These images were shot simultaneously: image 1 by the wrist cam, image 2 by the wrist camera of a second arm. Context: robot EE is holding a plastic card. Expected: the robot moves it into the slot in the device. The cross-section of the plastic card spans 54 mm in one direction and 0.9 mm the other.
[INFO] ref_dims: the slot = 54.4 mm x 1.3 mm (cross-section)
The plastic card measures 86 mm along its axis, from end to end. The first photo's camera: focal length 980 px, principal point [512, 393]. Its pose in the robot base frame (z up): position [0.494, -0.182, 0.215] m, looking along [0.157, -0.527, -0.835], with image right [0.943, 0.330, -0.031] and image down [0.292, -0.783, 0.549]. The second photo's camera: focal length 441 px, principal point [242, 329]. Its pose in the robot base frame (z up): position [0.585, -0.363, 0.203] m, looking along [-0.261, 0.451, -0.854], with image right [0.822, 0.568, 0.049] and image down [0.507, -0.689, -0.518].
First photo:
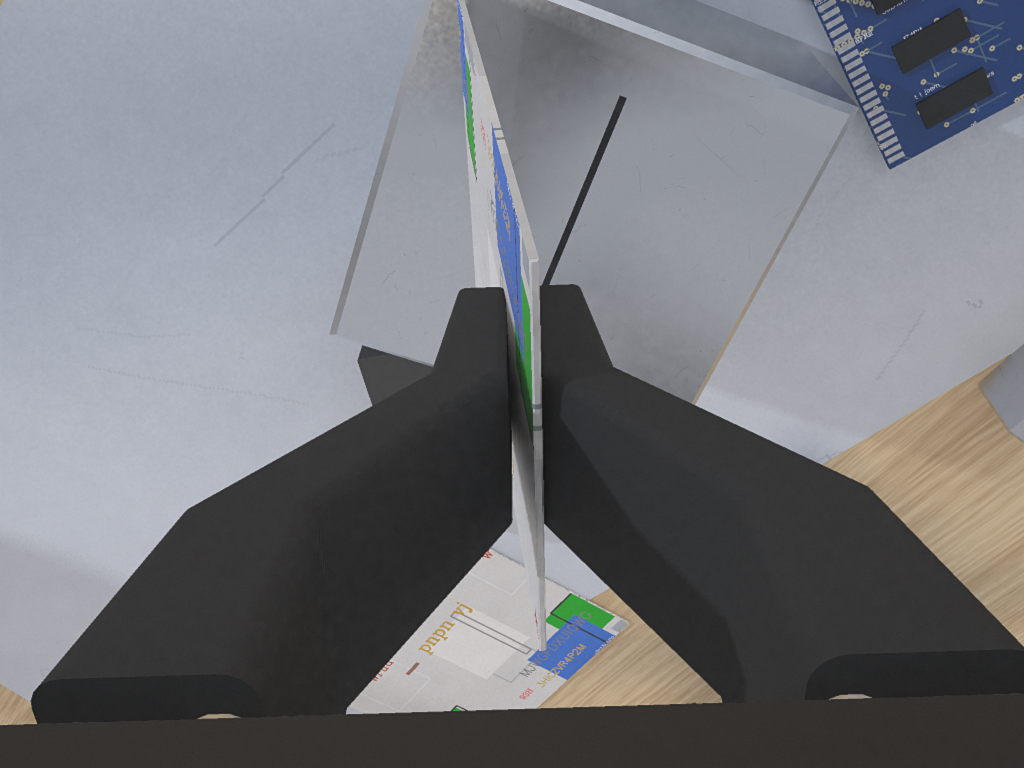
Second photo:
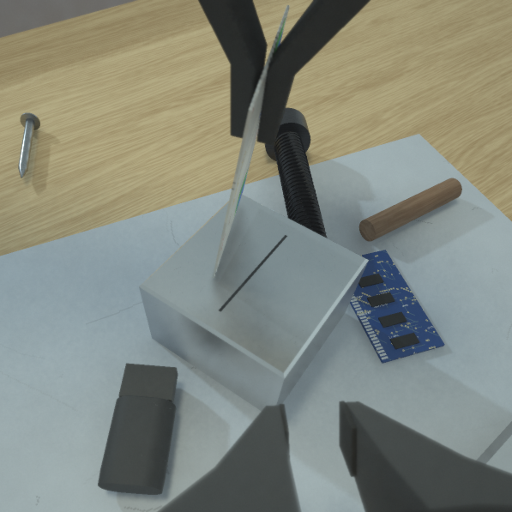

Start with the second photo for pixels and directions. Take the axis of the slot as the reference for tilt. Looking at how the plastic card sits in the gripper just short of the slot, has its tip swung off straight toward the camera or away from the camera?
Its tip has swung 5° away from the camera.
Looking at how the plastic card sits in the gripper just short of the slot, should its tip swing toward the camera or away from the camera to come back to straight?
Its tip should swing 5° toward the camera.
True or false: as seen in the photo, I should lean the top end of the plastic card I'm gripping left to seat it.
True
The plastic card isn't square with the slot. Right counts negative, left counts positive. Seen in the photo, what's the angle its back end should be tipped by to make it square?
8°
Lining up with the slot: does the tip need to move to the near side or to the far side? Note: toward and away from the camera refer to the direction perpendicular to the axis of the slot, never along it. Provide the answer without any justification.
near side
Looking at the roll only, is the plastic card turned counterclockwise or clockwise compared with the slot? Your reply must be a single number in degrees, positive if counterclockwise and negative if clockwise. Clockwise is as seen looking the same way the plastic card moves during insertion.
+21
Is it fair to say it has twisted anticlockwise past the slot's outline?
Yes
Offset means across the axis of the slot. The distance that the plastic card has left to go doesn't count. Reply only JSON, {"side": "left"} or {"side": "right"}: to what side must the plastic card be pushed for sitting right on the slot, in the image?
{"side": "right"}
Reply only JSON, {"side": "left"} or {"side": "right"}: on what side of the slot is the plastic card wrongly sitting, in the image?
{"side": "left"}
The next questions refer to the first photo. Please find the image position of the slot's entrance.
[566, 234]
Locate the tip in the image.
[469, 154]
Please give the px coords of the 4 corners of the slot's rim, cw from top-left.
[617, 100], [624, 103], [522, 350], [515, 348]
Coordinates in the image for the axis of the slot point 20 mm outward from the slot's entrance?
[567, 284]
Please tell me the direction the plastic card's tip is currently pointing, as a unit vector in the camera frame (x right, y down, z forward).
[-0.12, -0.60, 0.79]
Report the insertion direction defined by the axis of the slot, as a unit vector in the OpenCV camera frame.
[0.03, -0.55, 0.84]
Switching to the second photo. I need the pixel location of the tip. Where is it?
[228, 231]
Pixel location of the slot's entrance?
[255, 271]
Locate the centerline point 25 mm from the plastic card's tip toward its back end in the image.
[237, 195]
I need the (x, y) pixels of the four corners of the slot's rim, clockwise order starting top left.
[284, 236], [286, 237], [222, 310], [219, 308]
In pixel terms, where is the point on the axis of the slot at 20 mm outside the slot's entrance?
[258, 240]
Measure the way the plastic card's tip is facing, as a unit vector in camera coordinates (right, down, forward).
[-0.18, 0.42, 0.89]
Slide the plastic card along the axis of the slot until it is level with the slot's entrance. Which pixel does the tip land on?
[228, 236]
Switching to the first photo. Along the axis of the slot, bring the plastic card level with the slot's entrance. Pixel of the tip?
[470, 148]
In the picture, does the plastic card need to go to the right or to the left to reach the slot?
It needs to go to the right.
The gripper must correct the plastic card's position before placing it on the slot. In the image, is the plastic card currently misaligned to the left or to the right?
To the left
